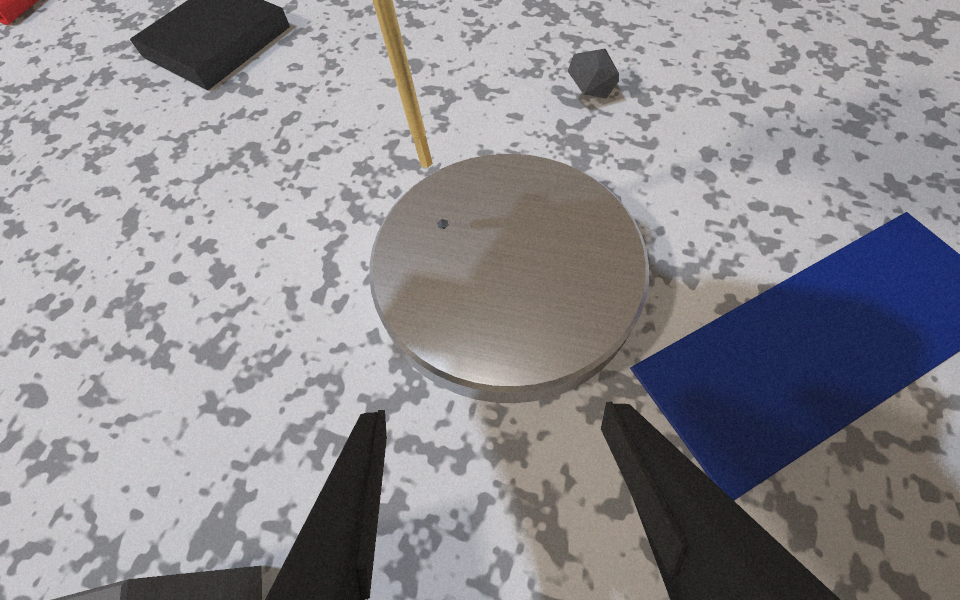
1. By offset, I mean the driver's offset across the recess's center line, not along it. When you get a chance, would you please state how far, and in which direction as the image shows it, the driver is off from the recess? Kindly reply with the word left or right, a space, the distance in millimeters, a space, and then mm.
left 1.4 mm
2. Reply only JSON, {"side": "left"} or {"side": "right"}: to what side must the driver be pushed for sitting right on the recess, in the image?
{"side": "right"}
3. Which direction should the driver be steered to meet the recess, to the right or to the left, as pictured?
It should be steered to the right.
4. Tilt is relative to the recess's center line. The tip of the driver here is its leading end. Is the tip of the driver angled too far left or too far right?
Too far right
